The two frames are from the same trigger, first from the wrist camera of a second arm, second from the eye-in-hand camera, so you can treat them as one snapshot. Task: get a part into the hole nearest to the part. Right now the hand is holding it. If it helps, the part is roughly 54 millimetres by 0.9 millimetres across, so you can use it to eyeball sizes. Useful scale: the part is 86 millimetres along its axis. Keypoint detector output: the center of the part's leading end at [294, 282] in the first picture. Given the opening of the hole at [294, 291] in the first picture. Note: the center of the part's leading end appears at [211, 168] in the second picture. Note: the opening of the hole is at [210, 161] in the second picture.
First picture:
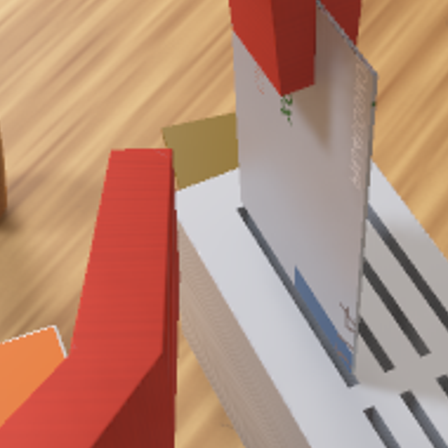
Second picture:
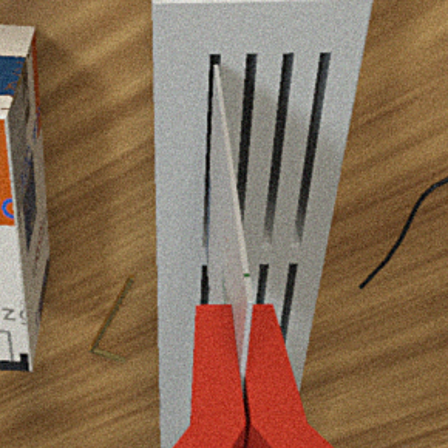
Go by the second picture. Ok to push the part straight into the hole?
Yes. It's lined up and straight, so push it straight in.
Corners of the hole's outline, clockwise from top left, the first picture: [235, 209], [246, 205], [359, 383], [348, 388]
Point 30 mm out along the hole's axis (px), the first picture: [294, 204]
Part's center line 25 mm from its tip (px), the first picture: [294, 210]
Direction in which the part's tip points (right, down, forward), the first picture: [0.05, 0.61, 0.79]
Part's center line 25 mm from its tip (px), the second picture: [217, 222]
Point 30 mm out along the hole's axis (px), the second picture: [217, 225]
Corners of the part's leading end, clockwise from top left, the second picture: [213, 70], [217, 70], [209, 248], [206, 248]
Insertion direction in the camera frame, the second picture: [0.00, -0.71, 0.70]
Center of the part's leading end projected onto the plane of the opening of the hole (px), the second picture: [210, 161]
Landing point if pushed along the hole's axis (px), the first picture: [294, 291]
